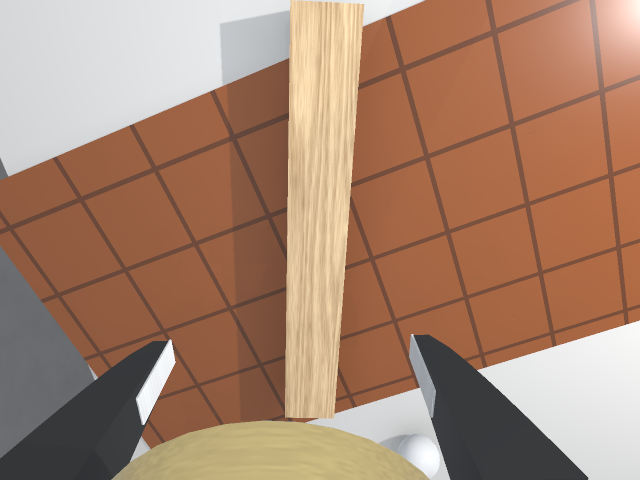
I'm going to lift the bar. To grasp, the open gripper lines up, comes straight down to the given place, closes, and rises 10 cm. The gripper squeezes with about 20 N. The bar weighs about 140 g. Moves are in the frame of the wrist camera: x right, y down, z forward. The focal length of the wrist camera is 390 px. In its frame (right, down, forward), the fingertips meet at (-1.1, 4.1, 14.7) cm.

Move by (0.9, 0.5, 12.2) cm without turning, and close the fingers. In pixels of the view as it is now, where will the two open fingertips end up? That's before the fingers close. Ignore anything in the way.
(253, 307) and (382, 305)

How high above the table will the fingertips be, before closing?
1.1 cm

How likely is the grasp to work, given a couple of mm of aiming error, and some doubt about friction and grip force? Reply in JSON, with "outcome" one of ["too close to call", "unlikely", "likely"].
{"outcome": "likely"}
